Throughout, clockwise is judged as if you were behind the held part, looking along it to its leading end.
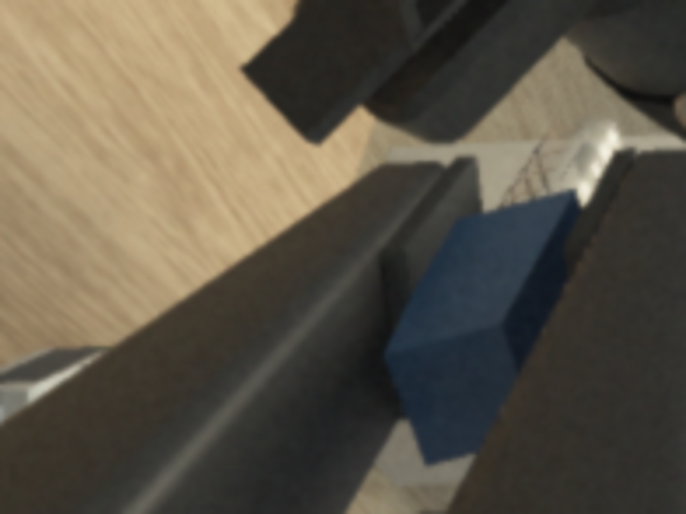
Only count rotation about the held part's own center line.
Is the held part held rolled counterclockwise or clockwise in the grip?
counterclockwise
